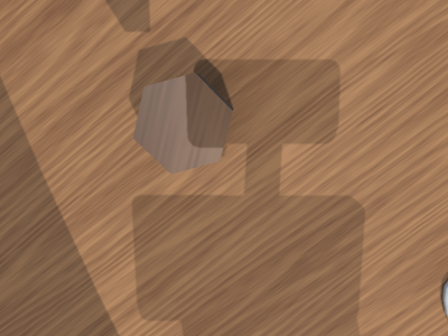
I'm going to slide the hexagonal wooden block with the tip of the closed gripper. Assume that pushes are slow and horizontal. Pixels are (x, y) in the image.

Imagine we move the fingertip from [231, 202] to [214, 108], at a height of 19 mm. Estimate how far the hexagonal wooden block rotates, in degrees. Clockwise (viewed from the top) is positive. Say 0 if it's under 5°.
-46
